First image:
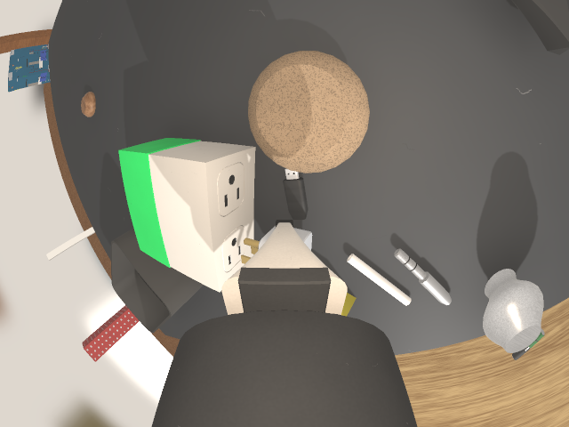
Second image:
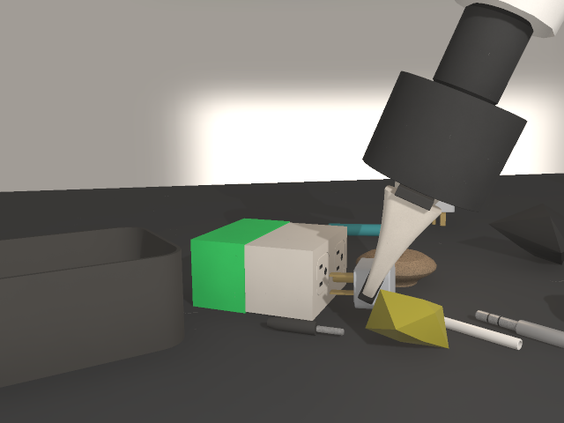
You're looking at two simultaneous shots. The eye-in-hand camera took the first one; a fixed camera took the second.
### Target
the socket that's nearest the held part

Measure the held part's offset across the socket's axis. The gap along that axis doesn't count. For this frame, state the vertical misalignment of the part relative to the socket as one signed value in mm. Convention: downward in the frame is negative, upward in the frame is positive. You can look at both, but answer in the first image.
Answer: +3.3 mm
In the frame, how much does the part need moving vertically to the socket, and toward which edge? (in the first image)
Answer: 3.3 mm, toward the bottom edge
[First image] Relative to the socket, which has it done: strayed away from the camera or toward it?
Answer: away
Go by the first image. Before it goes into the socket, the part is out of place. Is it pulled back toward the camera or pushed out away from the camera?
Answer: Pushed out
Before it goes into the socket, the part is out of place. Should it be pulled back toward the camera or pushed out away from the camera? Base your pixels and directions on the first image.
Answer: Pulled back
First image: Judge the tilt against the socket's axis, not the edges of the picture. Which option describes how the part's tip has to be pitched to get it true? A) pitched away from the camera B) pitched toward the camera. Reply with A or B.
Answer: B
